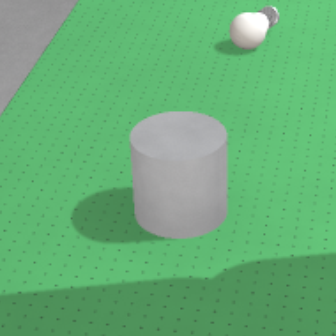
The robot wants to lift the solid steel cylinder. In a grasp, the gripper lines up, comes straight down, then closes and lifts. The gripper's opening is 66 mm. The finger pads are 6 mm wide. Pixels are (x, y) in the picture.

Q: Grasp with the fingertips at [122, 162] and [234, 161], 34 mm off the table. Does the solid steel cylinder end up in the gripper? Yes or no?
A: Yes
